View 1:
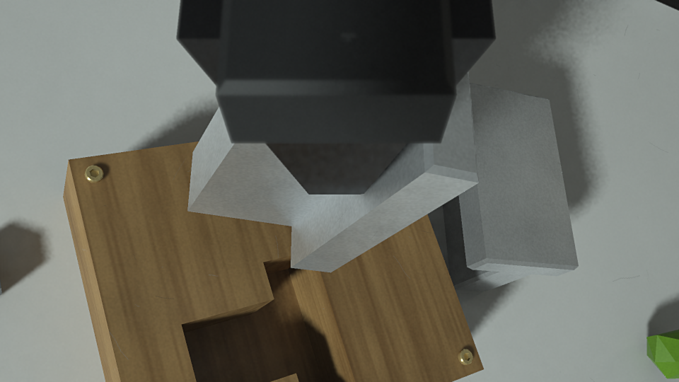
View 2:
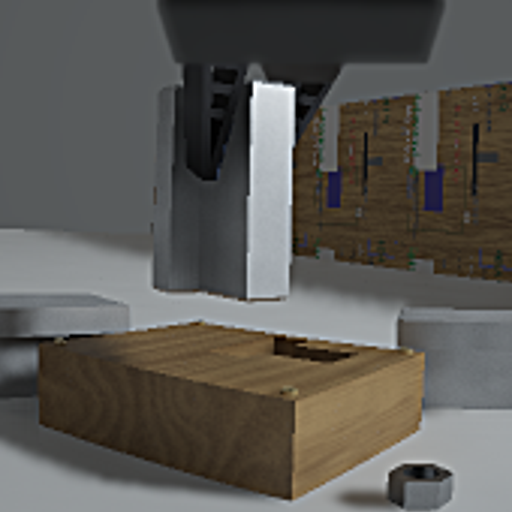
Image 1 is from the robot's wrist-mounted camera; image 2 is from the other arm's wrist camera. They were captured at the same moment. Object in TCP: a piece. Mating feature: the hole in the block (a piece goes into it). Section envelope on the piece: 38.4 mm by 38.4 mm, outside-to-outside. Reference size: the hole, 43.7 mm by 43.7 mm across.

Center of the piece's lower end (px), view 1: [262, 194]
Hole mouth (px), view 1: [267, 340]
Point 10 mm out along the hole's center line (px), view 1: [279, 335]
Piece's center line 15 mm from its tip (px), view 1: [281, 173]
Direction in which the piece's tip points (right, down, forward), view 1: [-0.41, 0.35, 0.84]
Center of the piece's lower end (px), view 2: [232, 295]
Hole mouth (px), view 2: [292, 351]
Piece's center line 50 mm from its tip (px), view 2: [237, 141]
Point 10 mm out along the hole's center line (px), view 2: [293, 323]
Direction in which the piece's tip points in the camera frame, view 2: [-0.03, 0.99, -0.11]
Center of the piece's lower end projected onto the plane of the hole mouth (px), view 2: [230, 364]
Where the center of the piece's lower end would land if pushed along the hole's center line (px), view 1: [238, 221]
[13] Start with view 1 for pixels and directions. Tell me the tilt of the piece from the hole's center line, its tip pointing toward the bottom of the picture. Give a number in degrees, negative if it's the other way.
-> 0
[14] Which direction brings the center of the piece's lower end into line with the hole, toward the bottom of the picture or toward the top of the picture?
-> Down
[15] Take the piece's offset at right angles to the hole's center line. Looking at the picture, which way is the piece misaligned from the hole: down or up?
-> Up
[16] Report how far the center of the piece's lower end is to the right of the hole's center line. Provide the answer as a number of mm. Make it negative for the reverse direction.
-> -10.4
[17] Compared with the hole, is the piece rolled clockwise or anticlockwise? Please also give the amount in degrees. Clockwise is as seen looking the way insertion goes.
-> Clockwise, 20 degrees
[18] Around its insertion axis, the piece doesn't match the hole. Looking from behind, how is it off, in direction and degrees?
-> Clockwise by 20°
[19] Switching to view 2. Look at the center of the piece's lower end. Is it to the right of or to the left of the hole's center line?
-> Left
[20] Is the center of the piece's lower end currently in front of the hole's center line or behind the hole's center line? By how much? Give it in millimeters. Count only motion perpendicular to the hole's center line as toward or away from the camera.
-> In front, 28.4 mm
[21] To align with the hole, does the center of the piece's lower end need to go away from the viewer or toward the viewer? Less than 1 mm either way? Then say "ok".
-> Away
